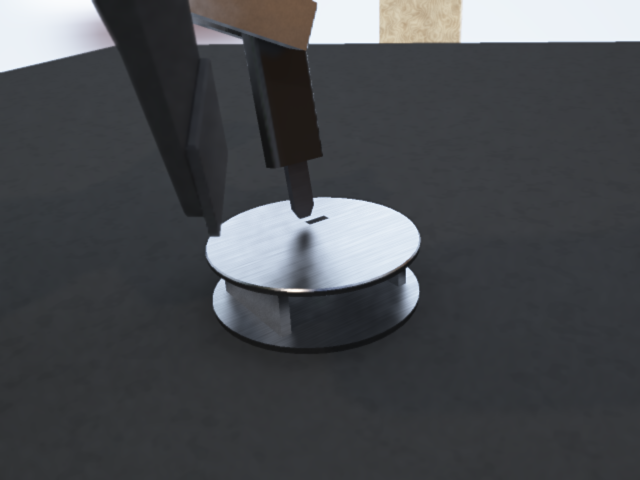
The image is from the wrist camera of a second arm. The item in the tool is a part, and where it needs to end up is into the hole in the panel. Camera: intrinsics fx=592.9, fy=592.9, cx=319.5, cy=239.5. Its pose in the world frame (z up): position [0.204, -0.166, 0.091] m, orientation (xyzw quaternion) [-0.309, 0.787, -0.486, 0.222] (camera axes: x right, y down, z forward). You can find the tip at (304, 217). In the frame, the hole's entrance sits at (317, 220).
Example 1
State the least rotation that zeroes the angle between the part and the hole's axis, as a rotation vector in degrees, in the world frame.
[-2, -11, 0]
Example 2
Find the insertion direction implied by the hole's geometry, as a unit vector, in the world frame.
[0.00, 0.00, -1.00]
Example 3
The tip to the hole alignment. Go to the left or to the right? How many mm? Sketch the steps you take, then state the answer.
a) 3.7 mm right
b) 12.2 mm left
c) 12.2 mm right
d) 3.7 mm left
Tip at (304, 217), hole at (317, 220)
Gap along the axis ≈ 2.2 mm
Pushed straight in, it lands at (304, 223)
Its miss has a component of 12.2 px to the left
Scale that way ≈ 3.28 px/mm
Offset = 12.2 / 3.28 = 3.7 mm
=> a
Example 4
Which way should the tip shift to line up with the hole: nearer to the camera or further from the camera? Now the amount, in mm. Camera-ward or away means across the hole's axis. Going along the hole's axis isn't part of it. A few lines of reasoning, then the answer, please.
Tip at (304, 217), hole at (317, 220)
Gap along the axis ≈ 2.2 mm
Pushed straight in, it lands at (304, 223)
Its miss has a component of 3.2 px nearer to the camera
Scale that way ≈ 1.31 px/mm
Offset = 3.2 / 1.31 = 2.4 mm
=> Further, 2.4 mm
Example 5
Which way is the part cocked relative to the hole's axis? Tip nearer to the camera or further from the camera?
Nearer
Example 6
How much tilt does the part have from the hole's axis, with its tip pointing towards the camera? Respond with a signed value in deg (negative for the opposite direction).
10
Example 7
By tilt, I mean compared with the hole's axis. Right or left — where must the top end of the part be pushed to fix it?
It must be pushed to the right.
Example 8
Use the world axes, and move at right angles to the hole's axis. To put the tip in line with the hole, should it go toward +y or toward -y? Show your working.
Move to the right ≈ 3.7 mm, along [-0.68, -0.73, 0.00]
Move further from the camera ≈ 2.4 mm, along [0.73, -0.68, 0.00]
y: 3.7 × -0.73 + 2.4 × -0.68 = -4.3 mm
=> -y
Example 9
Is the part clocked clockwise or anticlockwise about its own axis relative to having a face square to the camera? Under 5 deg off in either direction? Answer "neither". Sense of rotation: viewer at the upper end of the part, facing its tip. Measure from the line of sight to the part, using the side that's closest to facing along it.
Anticlockwise
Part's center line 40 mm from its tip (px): (281, 81)
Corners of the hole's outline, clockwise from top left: (304, 221), (323, 215), (329, 218), (309, 224)
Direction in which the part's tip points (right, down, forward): [0.16, 0.95, 0.27]
